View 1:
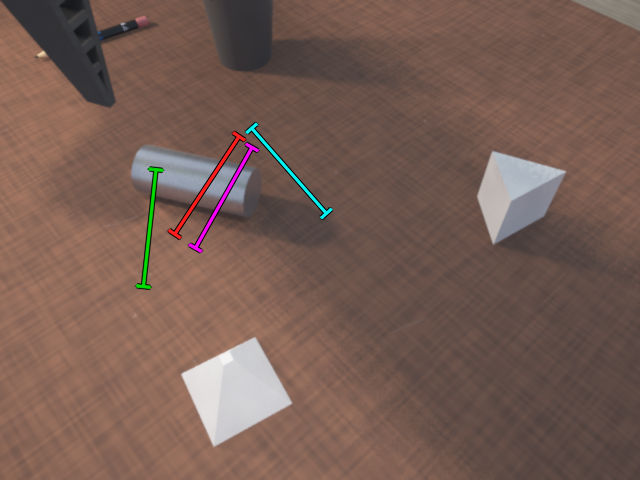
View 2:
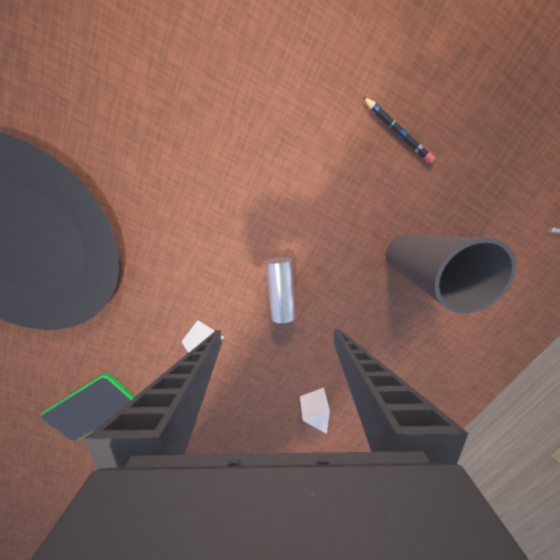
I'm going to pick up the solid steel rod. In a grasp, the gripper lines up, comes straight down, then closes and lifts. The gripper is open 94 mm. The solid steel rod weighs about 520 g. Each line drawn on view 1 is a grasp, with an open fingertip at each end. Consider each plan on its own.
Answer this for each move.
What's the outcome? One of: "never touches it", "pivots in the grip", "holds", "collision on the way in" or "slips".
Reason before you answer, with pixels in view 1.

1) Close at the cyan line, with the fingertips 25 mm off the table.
Open fingertips: (251, 128) and (326, 213)
Way in: clear.
Between the pads: nothing. They close 9 mm to the side of it.
Answer: never touches it

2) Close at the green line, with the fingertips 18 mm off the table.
Open fingertips: (155, 169) and (143, 286)
Way in: a finger hits the solid steel rod at (140, 151).
Answer: collision on the way in
